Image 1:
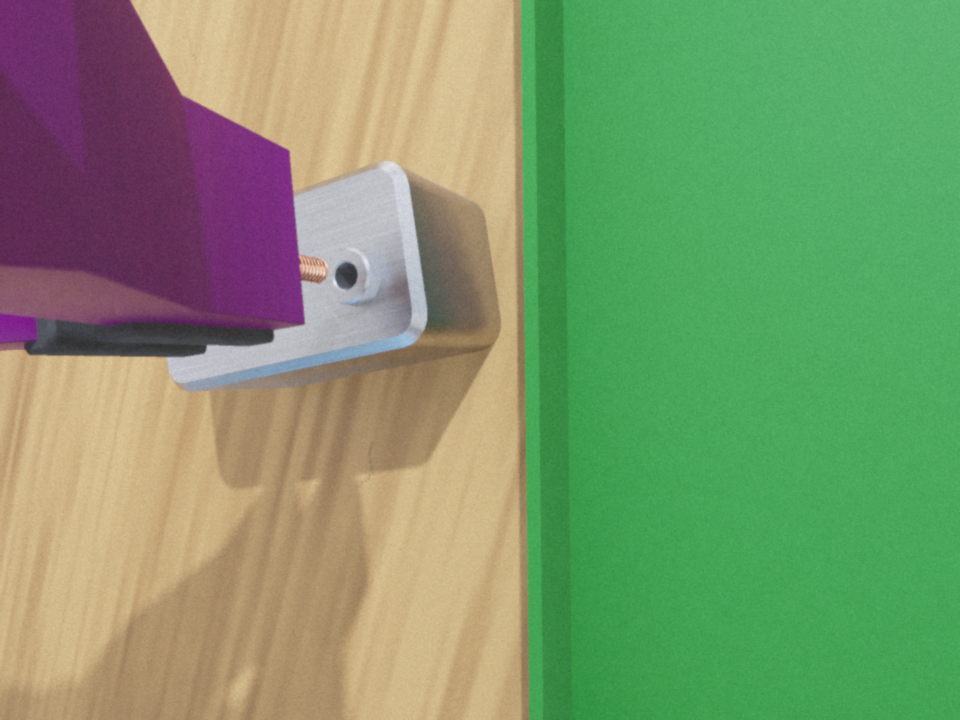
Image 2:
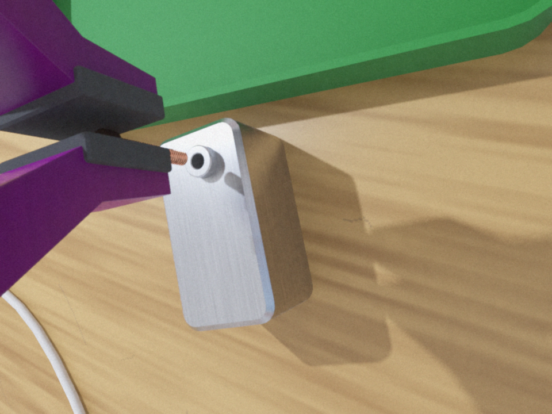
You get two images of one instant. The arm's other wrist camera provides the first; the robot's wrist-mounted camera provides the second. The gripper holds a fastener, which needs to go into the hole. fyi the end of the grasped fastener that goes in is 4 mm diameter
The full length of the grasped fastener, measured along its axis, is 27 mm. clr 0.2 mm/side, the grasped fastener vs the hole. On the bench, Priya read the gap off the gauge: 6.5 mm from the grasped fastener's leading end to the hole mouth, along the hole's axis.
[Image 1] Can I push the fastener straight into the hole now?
Yes. It's lined up and straight, so slide it straight in.
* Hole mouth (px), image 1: (345, 275)
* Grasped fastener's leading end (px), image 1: (318, 271)
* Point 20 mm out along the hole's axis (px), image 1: (255, 258)
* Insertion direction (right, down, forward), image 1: [0.43, 0.00, 0.90]
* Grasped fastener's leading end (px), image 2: (182, 158)
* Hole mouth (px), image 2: (197, 161)
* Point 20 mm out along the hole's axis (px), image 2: (145, 151)
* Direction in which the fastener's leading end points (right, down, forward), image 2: [0.43, 0.01, 0.90]
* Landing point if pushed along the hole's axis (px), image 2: (197, 161)
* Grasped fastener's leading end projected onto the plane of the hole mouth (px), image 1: (344, 276)
